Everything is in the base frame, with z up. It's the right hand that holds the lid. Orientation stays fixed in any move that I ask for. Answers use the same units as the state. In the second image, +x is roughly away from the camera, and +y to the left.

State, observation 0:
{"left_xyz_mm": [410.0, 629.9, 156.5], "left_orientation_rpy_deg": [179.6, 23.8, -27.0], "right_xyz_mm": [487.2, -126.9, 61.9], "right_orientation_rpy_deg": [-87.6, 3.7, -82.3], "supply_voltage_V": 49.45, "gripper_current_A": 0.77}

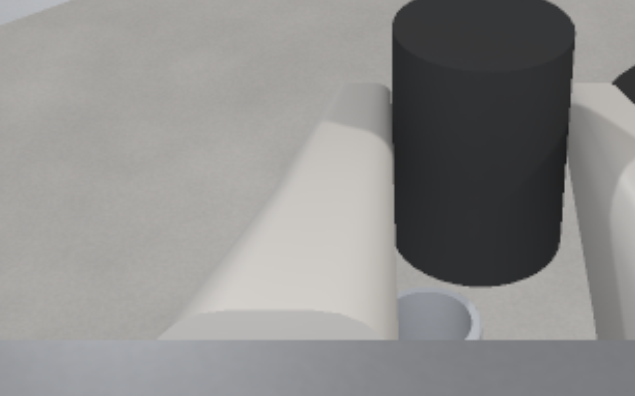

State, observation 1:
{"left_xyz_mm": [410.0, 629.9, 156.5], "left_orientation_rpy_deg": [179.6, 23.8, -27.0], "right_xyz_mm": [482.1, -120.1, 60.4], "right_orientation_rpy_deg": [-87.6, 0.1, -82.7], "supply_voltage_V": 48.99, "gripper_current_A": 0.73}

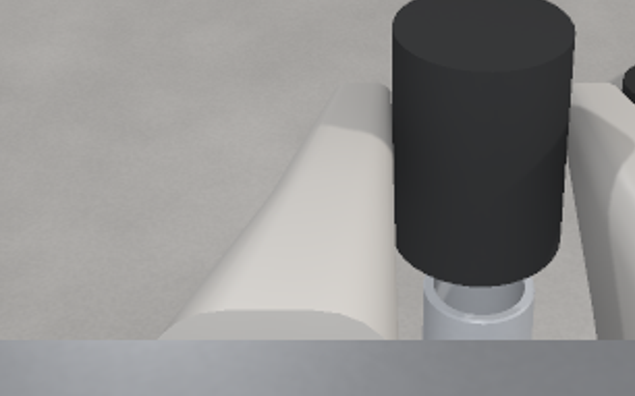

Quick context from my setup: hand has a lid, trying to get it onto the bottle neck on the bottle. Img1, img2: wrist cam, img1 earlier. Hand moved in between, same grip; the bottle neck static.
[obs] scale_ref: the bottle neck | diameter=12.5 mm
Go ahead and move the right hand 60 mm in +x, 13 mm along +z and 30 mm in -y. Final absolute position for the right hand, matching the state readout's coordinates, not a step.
[542.1, -150.1, 73.4]
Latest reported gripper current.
0.73 A
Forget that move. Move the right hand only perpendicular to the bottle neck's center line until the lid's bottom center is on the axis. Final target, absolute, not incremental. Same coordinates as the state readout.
[481.9, -120.7, 60.4]
